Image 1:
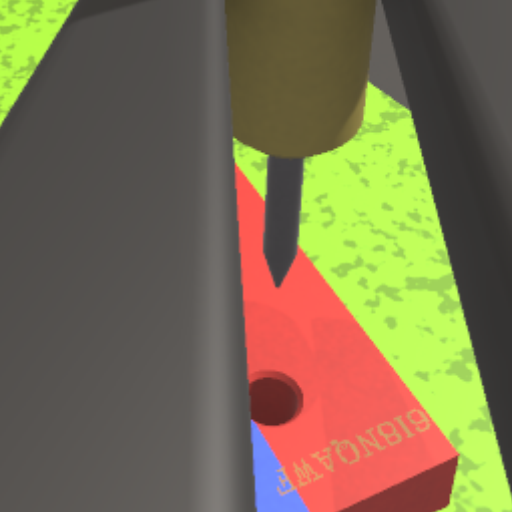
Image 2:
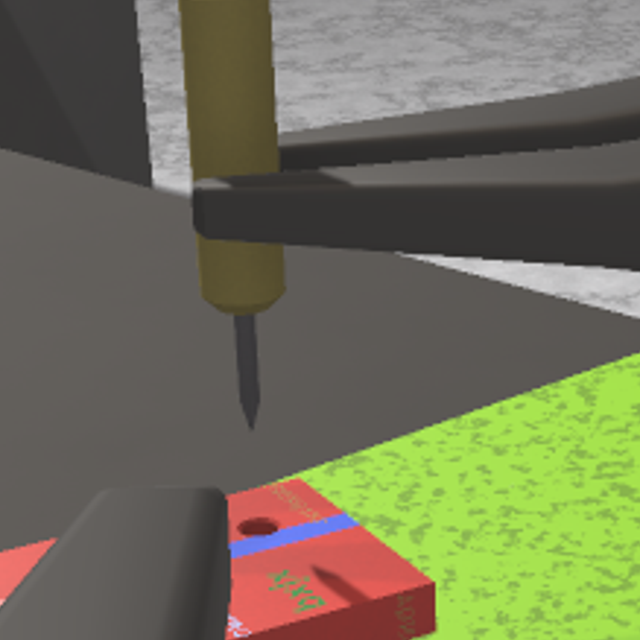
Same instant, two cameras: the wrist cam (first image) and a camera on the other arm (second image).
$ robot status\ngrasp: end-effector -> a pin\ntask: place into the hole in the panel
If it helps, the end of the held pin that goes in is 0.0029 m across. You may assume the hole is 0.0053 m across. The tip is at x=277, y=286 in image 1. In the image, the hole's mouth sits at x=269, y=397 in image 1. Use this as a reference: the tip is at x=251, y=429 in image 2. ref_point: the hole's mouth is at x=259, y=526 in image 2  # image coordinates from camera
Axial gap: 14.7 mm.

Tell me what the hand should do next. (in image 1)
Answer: It's lined up and straight, so guide it straight in.
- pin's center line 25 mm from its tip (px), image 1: x=292, y=52
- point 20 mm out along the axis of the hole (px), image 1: x=280, y=241
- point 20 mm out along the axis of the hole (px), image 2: x=248, y=393
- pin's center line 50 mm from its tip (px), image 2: x=228, y=60
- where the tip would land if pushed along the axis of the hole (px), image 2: x=259, y=526
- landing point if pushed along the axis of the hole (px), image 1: x=269, y=398

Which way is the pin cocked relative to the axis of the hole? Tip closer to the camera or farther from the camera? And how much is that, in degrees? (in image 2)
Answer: 0°
